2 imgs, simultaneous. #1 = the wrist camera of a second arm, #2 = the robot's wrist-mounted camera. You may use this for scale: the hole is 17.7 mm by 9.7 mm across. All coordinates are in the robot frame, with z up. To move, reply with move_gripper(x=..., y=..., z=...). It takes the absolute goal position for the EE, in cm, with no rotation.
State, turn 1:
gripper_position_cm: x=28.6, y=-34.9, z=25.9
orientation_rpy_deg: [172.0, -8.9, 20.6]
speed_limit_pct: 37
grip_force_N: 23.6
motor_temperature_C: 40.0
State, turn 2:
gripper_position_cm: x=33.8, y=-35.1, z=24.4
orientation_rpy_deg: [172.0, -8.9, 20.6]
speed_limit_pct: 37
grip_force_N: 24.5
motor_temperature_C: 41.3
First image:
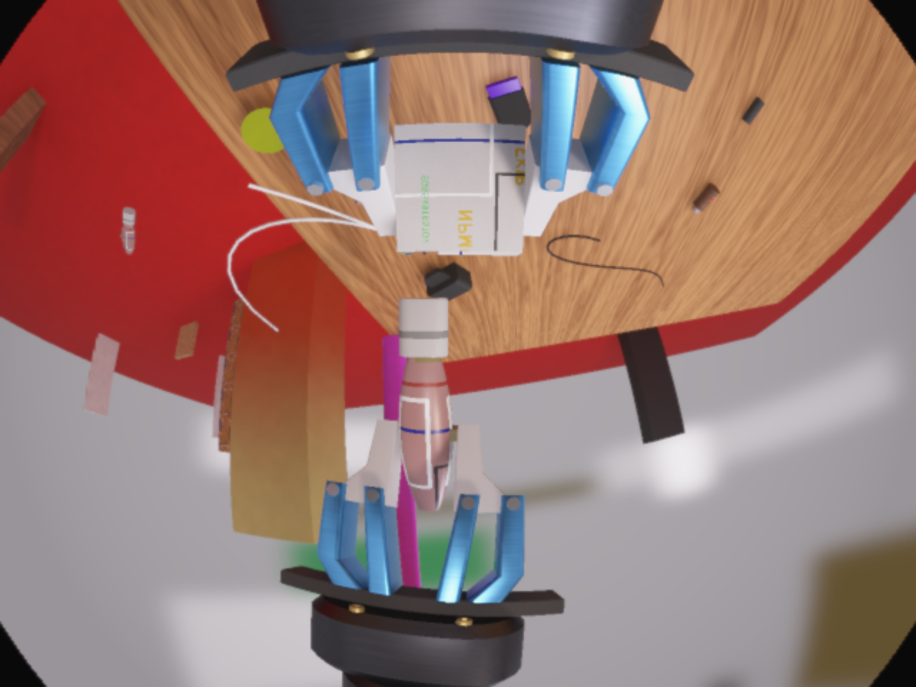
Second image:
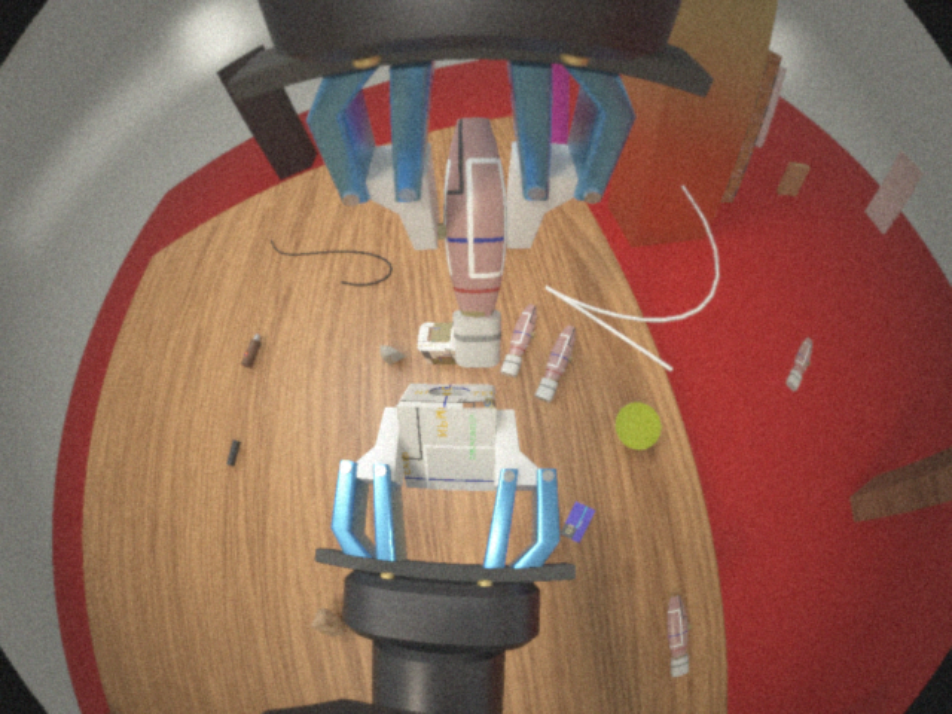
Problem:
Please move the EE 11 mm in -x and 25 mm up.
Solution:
move_gripper(x=32.7, y=-35.1, z=26.9)
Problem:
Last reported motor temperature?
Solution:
41.3 C
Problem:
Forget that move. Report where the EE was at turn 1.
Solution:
x=28.6, y=-34.9, z=25.9
